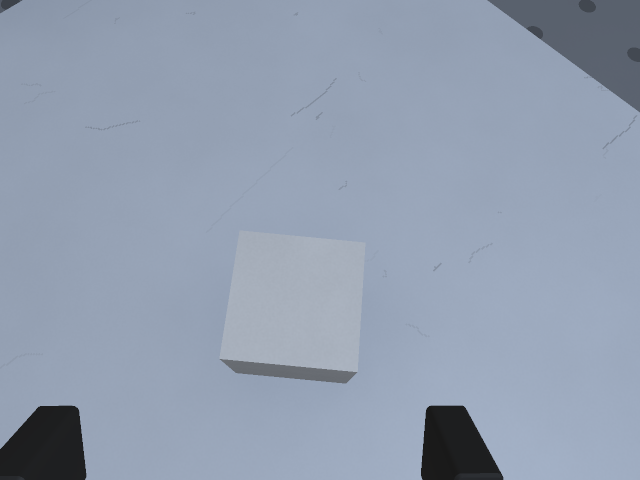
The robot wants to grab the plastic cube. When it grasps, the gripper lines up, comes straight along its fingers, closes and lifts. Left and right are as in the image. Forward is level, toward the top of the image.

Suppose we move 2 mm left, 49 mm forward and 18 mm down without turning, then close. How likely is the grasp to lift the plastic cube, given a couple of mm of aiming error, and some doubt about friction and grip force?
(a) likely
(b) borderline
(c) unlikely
b

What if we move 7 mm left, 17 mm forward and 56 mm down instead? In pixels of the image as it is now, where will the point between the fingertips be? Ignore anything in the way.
(251, 383)

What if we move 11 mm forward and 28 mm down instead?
(265, 396)

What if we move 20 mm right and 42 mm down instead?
(334, 438)

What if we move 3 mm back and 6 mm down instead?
(257, 453)

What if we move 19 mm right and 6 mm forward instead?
(341, 413)
